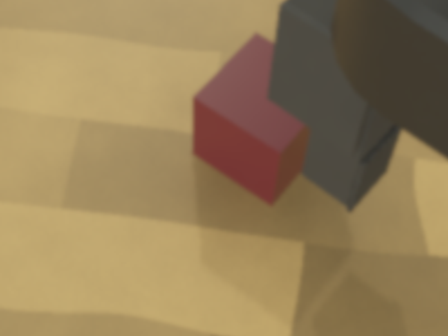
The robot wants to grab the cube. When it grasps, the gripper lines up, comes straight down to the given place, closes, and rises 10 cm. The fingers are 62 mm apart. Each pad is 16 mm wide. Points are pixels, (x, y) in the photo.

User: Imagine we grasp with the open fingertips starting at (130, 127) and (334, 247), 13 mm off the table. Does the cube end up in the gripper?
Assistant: No.
